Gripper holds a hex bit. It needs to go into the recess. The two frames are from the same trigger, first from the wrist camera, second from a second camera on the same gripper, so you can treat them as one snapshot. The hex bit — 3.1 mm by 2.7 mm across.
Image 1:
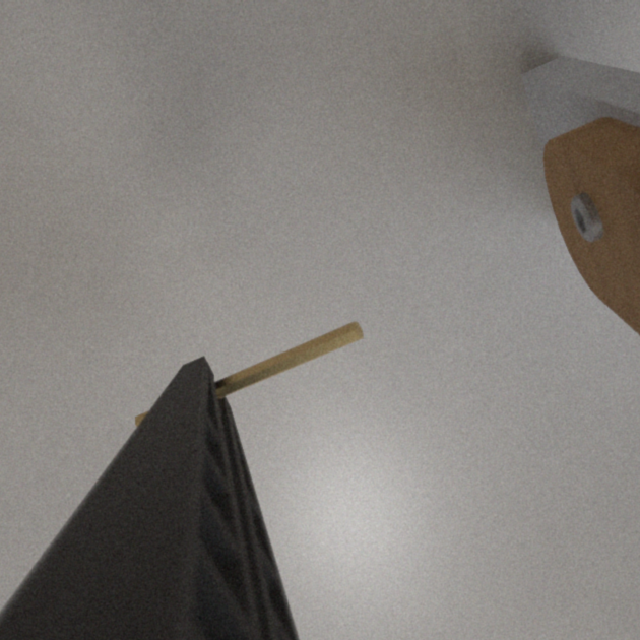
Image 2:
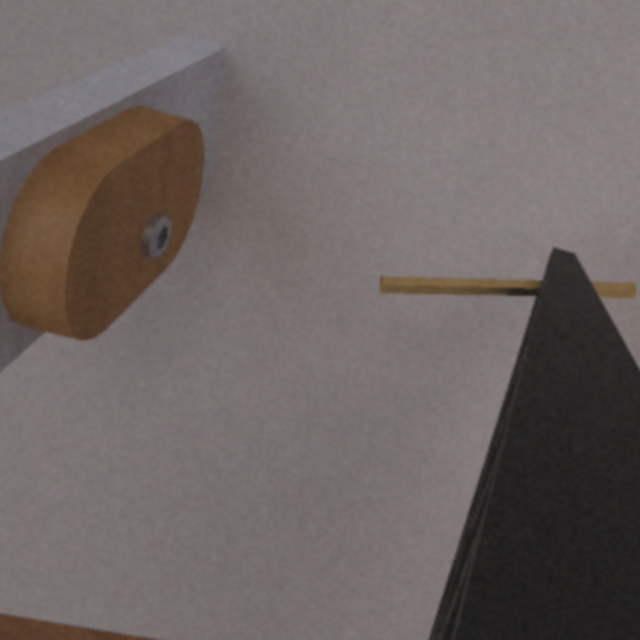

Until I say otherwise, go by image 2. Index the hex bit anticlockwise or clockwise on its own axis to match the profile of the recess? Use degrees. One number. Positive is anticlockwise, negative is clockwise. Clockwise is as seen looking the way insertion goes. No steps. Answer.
0
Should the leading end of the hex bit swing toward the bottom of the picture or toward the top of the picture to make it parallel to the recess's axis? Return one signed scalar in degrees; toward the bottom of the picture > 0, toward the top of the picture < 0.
-14
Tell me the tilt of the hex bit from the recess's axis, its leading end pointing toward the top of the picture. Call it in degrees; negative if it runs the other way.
-14
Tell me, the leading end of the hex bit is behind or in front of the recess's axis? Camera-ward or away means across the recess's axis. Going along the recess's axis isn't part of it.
In front
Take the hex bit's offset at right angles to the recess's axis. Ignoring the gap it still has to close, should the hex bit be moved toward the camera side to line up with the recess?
No
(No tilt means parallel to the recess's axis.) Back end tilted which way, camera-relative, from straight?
Away from the camera.
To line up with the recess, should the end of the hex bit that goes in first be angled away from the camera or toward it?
away
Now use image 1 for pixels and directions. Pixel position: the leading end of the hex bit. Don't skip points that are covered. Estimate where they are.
(359, 329)
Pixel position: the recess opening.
(580, 220)
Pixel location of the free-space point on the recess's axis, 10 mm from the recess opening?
(508, 249)
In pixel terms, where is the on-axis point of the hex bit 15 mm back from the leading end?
(274, 366)
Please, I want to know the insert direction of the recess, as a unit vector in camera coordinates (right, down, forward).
[0.90, -0.36, -0.23]
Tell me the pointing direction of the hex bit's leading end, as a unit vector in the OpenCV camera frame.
[0.80, -0.34, -0.50]
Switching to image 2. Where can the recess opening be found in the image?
(162, 237)
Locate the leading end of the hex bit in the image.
(380, 284)
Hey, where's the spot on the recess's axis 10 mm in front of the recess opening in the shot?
(229, 255)
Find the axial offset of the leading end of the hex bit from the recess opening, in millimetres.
33.2 mm
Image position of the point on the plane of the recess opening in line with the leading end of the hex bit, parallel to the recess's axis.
(161, 226)
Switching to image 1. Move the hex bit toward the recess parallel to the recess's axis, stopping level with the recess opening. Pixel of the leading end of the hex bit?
(587, 238)
